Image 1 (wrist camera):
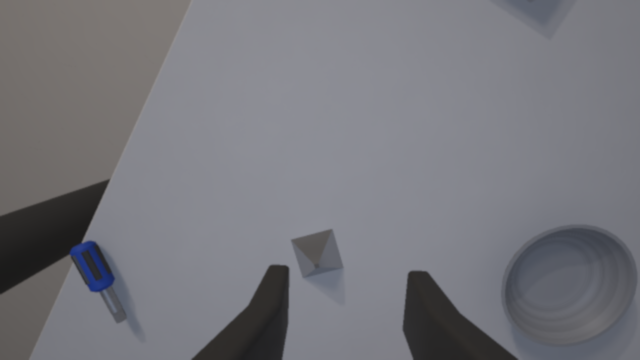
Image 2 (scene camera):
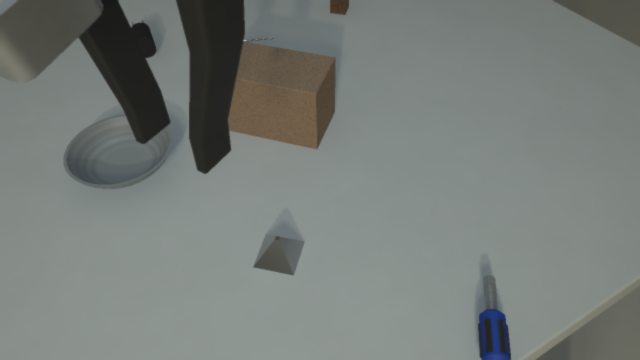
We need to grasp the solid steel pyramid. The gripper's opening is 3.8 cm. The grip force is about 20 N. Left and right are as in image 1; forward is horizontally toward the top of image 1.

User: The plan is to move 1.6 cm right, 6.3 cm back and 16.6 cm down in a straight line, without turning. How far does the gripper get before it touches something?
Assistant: About 15.8 cm
